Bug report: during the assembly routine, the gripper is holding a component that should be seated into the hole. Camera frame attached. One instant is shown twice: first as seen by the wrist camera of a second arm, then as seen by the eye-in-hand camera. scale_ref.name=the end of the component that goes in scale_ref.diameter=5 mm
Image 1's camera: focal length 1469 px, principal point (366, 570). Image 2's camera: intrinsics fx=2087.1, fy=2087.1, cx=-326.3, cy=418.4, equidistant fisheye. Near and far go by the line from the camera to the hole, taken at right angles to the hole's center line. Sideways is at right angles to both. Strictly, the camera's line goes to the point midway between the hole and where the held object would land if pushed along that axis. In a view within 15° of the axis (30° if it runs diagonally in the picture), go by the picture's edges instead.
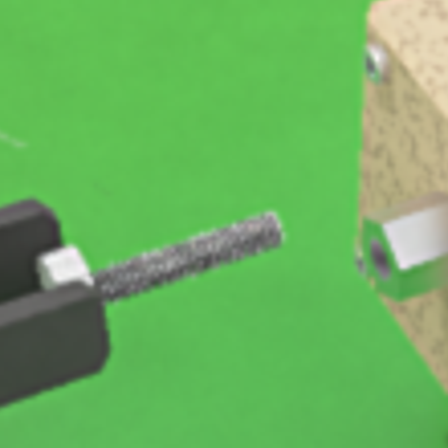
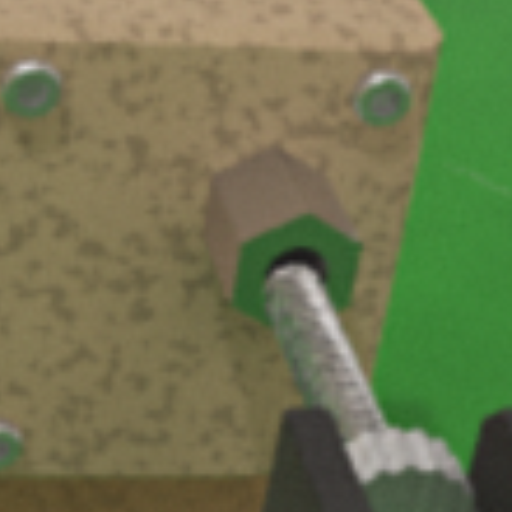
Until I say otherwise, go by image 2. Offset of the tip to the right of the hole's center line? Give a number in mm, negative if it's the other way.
-1.0
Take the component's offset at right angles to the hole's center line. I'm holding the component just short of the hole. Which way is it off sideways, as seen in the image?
Left.
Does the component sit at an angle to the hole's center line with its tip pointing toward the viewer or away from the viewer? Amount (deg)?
0°
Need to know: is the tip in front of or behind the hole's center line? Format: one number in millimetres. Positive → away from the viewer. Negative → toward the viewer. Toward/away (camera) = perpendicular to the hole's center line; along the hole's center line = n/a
-8.3
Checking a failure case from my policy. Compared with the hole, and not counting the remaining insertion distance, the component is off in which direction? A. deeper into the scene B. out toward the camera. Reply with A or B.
B
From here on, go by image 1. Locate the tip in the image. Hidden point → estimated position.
(276, 229)
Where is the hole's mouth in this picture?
(380, 259)
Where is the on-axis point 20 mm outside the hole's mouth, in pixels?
(245, 307)
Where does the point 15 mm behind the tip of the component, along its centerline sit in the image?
(169, 265)
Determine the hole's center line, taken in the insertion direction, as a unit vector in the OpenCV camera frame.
[0.88, -0.37, 0.28]
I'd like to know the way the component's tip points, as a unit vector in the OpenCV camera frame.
[0.88, -0.37, 0.28]
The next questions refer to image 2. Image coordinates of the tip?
(291, 291)
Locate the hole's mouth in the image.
(296, 275)
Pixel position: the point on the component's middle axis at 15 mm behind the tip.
(339, 403)
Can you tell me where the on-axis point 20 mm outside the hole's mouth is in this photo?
(357, 413)
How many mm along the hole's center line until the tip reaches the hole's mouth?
13.0 mm
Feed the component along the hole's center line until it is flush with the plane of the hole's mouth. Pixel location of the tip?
(253, 207)
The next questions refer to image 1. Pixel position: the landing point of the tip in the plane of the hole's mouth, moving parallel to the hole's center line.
(365, 198)
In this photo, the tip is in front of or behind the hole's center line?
In front
